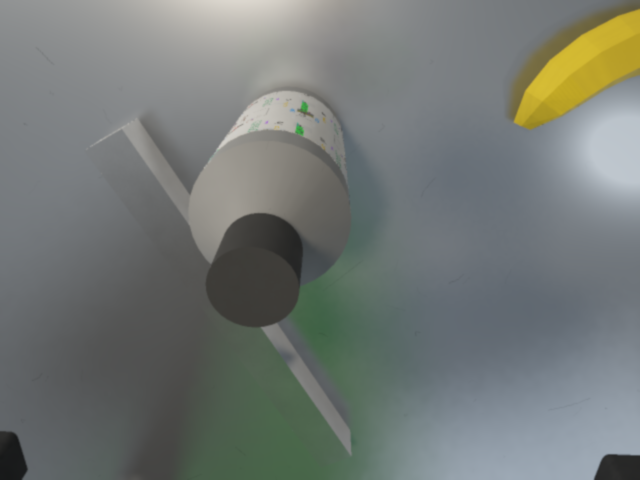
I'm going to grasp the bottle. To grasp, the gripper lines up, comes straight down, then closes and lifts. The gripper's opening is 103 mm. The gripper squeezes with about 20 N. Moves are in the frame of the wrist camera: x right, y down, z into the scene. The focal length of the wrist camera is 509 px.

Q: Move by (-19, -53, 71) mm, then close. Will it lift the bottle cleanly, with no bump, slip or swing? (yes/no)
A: no

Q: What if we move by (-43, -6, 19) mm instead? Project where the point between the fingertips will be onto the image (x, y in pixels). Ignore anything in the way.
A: (115, 394)
